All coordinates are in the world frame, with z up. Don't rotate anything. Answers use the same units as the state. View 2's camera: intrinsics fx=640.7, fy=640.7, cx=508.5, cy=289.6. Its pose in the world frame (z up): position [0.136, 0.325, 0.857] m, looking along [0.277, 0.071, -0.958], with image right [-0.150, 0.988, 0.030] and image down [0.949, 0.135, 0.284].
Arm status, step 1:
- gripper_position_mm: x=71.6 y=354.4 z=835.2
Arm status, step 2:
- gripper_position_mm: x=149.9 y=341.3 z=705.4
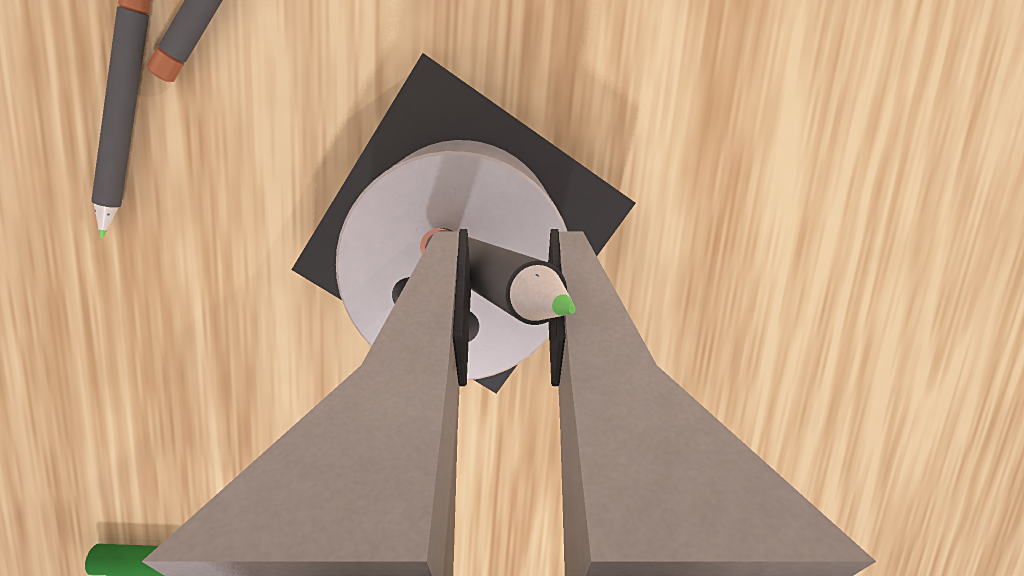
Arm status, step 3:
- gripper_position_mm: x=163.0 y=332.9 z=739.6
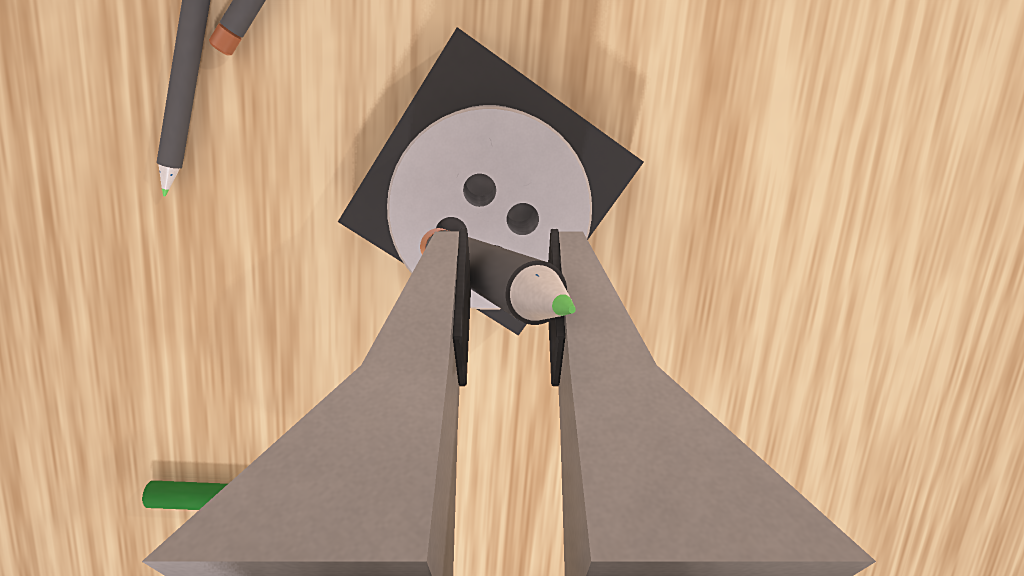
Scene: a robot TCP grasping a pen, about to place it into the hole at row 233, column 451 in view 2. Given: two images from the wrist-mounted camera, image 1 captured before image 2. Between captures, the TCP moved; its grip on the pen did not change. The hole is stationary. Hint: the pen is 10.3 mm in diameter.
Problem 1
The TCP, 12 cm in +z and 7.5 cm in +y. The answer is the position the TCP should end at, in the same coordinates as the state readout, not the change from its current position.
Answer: x=163.0 y=407.9 z=859.6
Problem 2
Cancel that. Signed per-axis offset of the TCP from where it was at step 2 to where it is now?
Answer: x=13.1 y=-8.4 z=34.2
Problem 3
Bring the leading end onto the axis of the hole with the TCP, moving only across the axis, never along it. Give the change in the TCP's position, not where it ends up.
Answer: x=3.9 y=2.1 z=0.0
